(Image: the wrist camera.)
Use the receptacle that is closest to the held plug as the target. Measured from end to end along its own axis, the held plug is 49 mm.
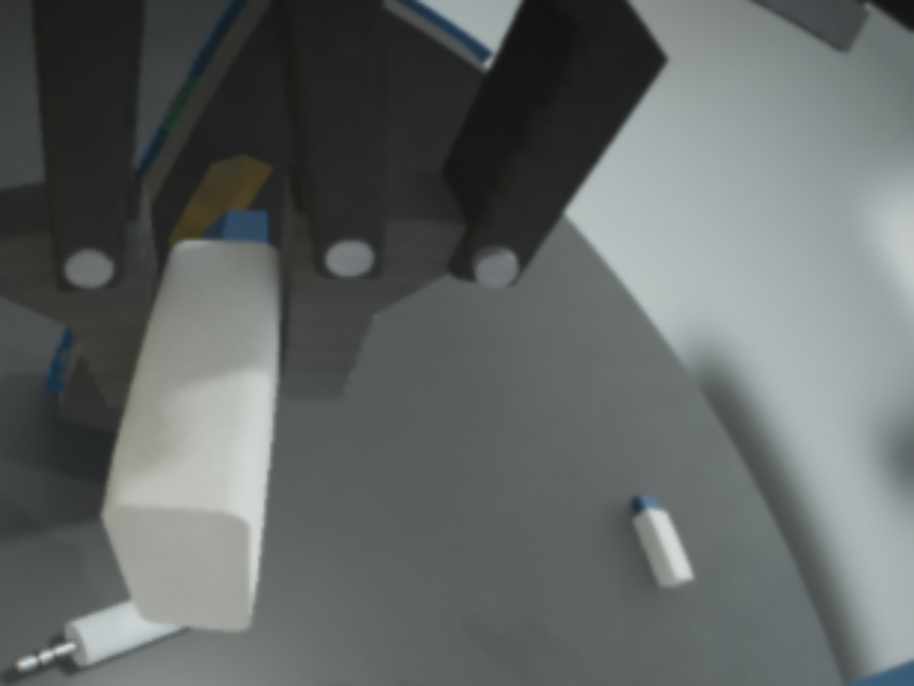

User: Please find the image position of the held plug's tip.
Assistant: (236, 275)
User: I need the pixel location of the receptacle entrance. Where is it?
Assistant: (213, 212)
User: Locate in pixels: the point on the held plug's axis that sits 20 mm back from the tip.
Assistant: (219, 371)
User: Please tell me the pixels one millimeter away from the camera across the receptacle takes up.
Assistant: 5.1
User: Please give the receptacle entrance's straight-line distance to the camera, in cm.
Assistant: 11.5 cm
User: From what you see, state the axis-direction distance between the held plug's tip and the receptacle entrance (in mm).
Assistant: 18.7 mm
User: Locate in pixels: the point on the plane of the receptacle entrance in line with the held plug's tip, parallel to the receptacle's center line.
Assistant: (236, 214)
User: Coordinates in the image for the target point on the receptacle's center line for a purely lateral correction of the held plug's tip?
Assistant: (210, 273)
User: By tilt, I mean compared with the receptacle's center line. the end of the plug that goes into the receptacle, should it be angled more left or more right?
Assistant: left
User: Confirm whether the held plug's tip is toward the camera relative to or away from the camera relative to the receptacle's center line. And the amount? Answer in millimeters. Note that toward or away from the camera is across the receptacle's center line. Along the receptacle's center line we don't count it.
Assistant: Away, 0.3 mm
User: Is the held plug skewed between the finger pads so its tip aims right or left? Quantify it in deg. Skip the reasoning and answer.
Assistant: Right, 8°
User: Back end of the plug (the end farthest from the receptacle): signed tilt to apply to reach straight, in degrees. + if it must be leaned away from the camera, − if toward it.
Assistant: -3°
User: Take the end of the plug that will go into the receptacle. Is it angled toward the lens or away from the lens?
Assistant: Toward the lens
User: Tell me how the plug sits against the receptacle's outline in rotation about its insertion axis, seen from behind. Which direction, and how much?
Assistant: Counterclockwise, 28 degrees
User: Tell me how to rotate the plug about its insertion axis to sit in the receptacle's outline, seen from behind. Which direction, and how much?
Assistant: Clockwise, 28 degrees
